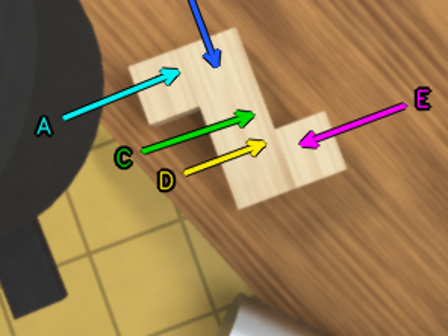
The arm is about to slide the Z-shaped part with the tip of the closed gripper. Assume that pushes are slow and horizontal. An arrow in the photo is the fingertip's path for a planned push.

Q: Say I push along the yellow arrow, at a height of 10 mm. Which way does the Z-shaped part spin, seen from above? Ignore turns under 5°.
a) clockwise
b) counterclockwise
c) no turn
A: b
